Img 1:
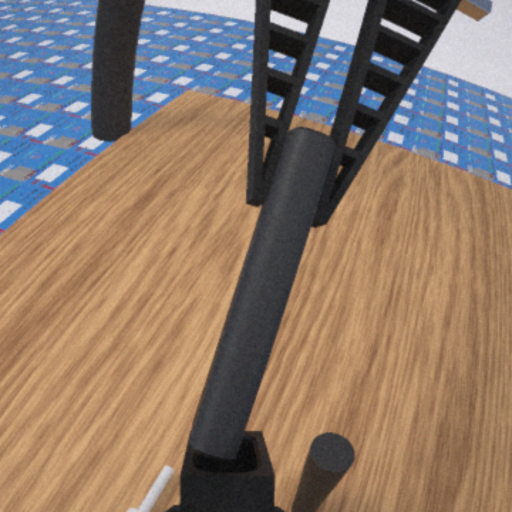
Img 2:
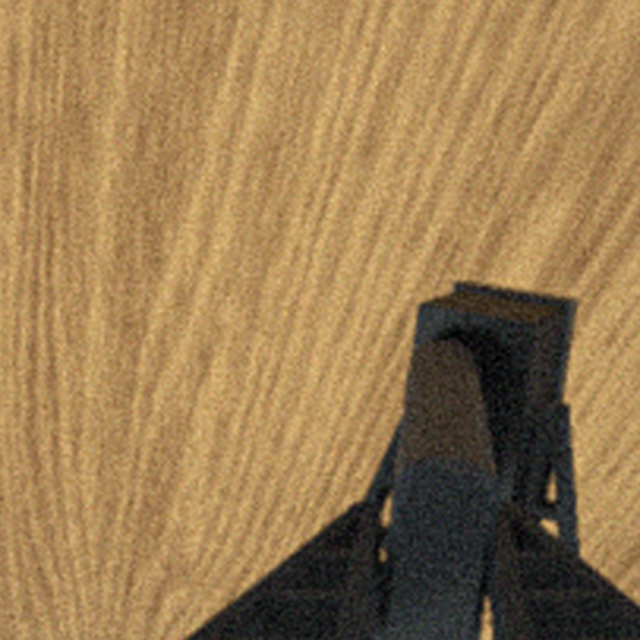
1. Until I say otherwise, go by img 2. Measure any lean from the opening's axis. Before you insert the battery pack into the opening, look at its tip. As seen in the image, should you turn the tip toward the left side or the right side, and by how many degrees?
The right side, 17 degrees

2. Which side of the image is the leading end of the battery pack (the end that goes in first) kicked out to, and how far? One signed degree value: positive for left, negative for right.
17°

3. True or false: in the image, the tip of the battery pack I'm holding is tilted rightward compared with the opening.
False

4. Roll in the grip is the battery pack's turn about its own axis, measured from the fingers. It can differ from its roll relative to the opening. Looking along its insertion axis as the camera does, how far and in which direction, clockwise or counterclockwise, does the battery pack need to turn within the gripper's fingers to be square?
It needs to turn 6° counterclockwise in the fingers.

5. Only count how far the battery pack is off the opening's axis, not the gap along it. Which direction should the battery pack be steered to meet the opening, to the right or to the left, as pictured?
It should be steered to the right.

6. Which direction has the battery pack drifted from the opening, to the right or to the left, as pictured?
It has drifted to the left.

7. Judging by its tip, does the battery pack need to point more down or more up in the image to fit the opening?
down
